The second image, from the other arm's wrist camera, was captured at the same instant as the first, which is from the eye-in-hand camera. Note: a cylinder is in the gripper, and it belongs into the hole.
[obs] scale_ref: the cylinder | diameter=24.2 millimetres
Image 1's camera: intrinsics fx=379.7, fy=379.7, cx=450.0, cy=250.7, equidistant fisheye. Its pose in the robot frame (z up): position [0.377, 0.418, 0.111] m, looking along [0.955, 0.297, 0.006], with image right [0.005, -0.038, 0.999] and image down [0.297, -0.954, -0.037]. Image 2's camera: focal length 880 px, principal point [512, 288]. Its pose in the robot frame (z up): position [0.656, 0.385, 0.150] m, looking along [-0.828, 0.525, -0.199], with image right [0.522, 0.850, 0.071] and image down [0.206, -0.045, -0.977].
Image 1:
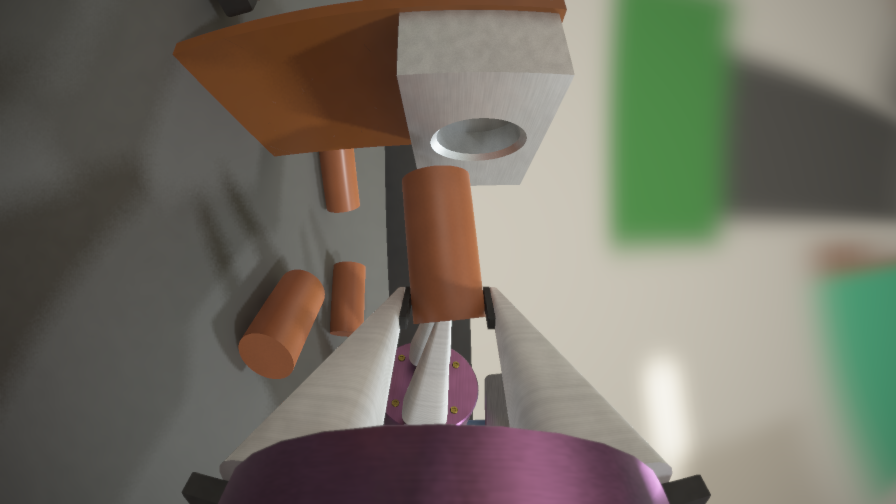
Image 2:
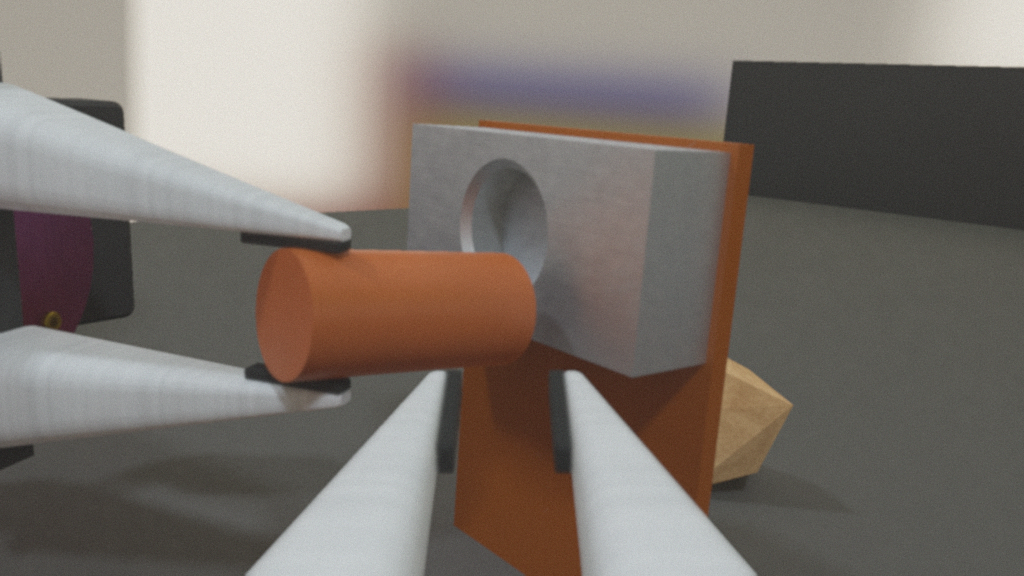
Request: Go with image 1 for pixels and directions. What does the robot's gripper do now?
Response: Swing the cylinder's rear end 4° left, pivoting on its tip. Shift the cylinder 16 mm right and 11 mm closer to the camera. Then slide it straight in.
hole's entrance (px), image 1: [478, 141]
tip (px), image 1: [435, 178]
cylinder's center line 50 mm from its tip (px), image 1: [449, 320]
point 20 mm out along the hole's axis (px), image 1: [482, 197]
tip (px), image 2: [499, 308]
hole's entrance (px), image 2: [501, 230]
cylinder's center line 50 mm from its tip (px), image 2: [283, 315]
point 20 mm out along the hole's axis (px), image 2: [428, 232]
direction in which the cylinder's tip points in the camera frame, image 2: [0.78, -0.01, 0.63]
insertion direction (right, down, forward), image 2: [0.78, -0.07, 0.63]
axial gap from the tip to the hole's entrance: 8 mm
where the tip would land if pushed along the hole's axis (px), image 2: [529, 305]
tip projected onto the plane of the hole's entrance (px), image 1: [435, 157]
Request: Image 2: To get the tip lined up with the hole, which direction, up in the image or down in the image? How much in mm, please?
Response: up, 17 mm
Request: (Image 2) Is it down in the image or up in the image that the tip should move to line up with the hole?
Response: up
